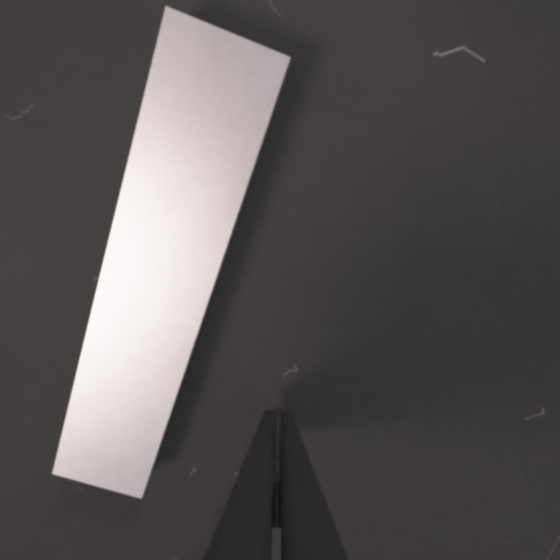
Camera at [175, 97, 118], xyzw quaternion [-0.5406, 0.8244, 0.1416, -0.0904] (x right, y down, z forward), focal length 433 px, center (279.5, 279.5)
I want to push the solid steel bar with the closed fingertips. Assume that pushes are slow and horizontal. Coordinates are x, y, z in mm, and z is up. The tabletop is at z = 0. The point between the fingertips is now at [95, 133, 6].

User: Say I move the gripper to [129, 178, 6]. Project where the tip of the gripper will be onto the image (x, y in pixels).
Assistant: [95, 389]

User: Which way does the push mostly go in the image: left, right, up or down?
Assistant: left

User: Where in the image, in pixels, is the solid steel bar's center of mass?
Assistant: [158, 291]

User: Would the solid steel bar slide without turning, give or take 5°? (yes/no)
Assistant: no

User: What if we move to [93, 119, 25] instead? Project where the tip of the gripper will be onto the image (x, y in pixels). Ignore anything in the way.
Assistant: [329, 463]

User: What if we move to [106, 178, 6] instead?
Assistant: [133, 447]
